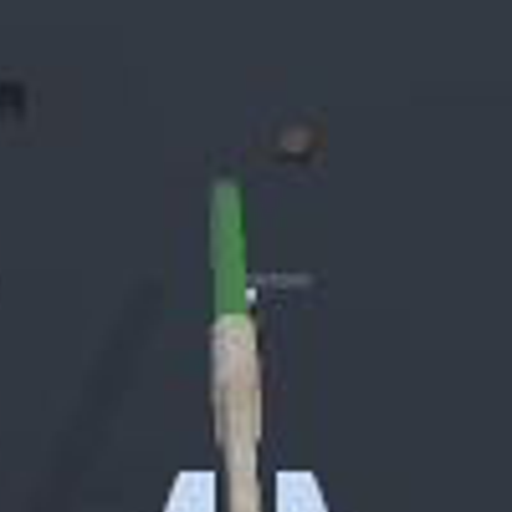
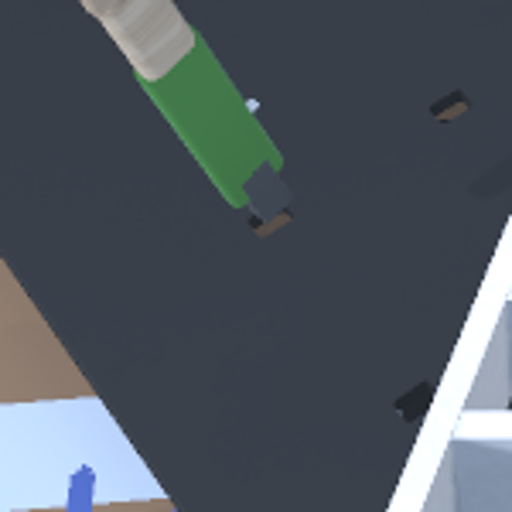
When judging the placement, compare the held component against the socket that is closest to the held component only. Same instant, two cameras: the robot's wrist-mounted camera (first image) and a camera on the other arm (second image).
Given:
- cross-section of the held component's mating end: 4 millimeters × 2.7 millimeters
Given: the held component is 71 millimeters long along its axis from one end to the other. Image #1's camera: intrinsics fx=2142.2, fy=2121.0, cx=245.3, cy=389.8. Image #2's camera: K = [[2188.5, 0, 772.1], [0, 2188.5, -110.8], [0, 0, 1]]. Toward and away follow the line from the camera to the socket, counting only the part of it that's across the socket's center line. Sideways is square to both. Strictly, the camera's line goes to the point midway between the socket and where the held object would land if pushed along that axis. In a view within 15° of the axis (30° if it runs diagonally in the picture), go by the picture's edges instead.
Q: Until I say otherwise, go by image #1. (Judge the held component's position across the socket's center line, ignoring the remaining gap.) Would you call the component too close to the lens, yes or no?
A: Yes

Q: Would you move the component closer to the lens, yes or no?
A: No

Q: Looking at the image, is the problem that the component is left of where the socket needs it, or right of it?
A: It's left of it.

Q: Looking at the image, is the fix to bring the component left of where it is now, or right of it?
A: The fix is to bring it right.

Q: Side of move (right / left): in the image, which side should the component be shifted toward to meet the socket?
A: Right

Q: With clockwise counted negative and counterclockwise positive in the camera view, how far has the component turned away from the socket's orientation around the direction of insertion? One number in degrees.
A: +10.9°

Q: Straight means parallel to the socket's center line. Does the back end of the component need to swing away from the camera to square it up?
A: Yes

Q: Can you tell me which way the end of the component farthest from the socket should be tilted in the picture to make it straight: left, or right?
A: Left
